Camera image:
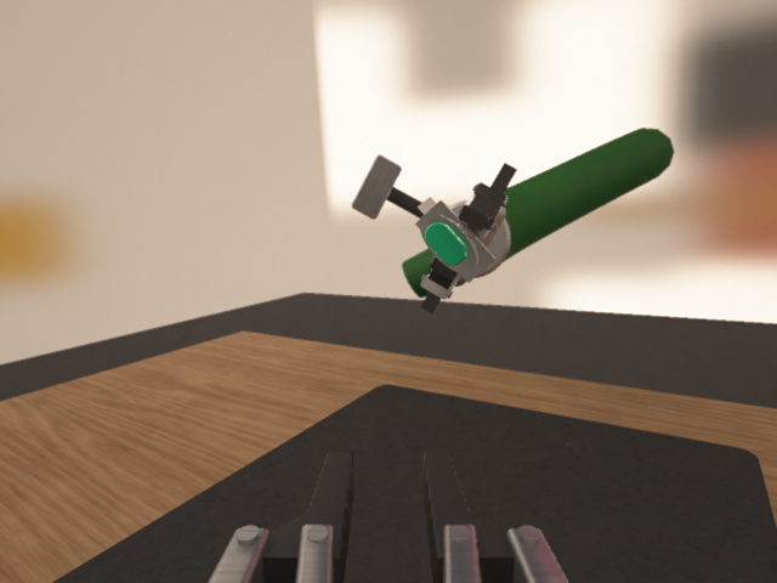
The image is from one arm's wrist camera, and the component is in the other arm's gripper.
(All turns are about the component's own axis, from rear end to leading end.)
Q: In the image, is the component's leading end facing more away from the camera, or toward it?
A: toward

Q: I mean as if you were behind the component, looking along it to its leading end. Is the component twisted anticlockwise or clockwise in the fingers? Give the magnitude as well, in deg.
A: anticlockwise, 18°
